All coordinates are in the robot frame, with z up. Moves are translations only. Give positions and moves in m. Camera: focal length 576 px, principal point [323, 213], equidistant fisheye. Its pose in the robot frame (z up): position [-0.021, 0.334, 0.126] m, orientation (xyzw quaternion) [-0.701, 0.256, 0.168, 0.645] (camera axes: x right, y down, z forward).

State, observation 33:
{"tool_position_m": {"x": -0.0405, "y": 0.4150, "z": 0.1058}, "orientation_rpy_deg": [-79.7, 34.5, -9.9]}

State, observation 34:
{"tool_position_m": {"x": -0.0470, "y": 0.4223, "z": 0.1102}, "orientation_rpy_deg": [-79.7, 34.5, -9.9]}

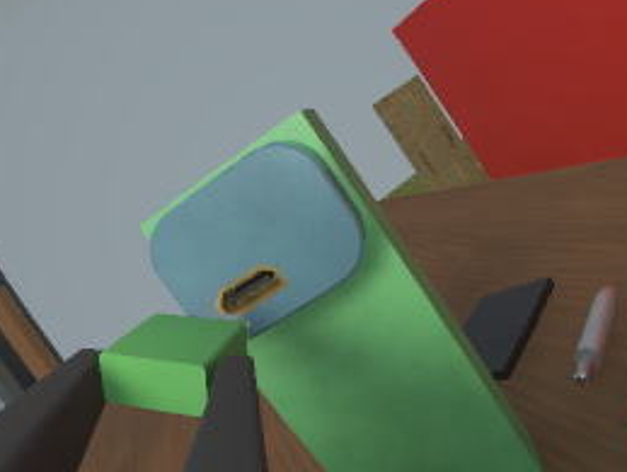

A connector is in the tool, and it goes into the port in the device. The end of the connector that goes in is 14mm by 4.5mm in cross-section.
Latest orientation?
[-79.7, 34.5, -9.9]
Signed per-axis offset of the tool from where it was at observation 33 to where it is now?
{"x": -0.0065, "y": 0.0073, "z": 0.0044}
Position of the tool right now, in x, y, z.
{"x": -0.0470, "y": 0.4223, "z": 0.1102}
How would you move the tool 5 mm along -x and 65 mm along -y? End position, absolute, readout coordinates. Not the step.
{"x": -0.0520, "y": 0.3573, "z": 0.1102}
